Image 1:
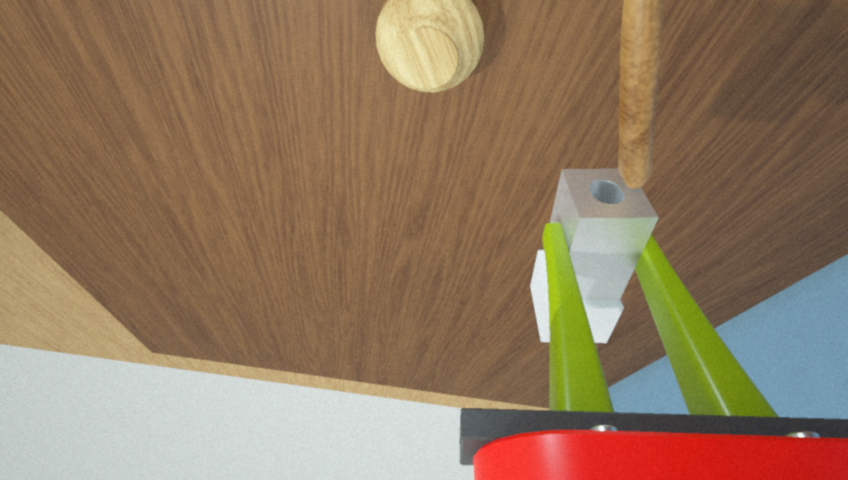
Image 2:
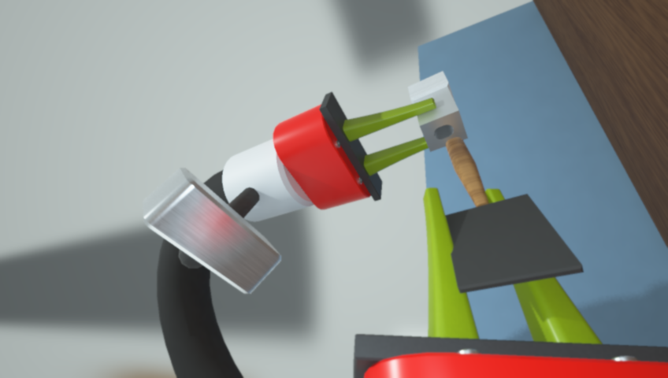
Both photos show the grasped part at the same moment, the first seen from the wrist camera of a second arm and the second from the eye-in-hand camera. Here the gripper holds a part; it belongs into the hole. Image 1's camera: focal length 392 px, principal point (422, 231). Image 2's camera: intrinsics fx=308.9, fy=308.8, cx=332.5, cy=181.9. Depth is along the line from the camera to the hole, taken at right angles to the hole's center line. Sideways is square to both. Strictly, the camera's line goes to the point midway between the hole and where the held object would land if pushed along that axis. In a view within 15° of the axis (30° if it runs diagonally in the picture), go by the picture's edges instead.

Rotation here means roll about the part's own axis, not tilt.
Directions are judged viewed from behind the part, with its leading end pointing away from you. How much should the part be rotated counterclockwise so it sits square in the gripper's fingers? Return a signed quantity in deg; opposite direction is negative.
-24
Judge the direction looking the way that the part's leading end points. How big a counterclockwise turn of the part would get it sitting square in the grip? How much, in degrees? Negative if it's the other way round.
-24
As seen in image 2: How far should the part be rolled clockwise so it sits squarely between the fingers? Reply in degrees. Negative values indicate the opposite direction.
24
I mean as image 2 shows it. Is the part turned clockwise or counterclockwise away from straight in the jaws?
Counterclockwise
